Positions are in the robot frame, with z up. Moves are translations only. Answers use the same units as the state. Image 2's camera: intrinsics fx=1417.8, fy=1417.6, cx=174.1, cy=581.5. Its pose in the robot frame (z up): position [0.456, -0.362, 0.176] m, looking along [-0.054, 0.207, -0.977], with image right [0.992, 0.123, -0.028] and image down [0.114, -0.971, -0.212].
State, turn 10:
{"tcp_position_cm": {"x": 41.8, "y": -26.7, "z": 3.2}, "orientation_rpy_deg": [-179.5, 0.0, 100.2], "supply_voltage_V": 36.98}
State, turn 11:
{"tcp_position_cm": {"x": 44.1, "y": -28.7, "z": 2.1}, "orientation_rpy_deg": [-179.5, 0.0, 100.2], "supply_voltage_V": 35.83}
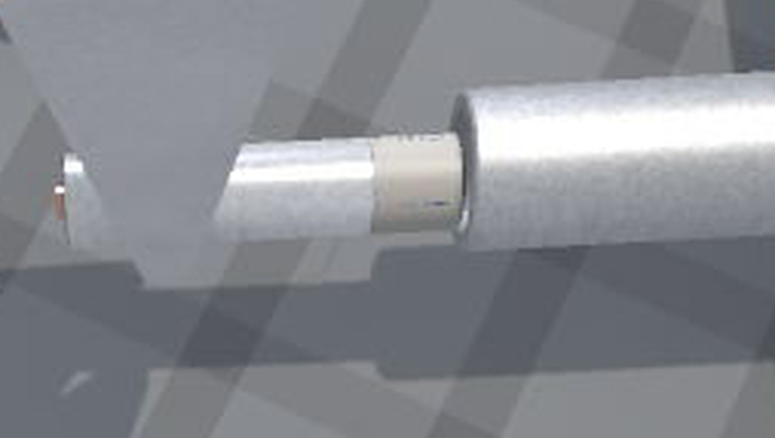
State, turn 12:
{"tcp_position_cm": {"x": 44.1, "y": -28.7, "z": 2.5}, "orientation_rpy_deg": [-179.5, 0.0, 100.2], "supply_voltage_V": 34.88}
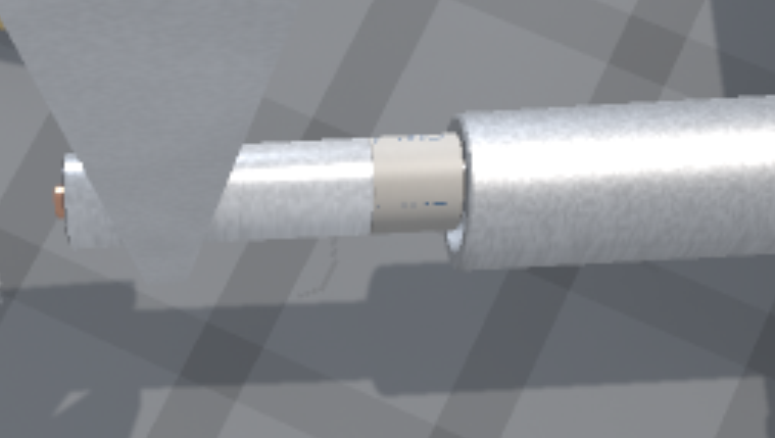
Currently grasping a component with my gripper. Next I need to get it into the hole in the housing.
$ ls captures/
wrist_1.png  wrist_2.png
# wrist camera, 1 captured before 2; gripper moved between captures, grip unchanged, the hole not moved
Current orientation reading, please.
[-179.5, 0.0, 100.2]
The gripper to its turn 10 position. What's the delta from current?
{"x": -2.3, "y": 2.0, "z": 0.7}
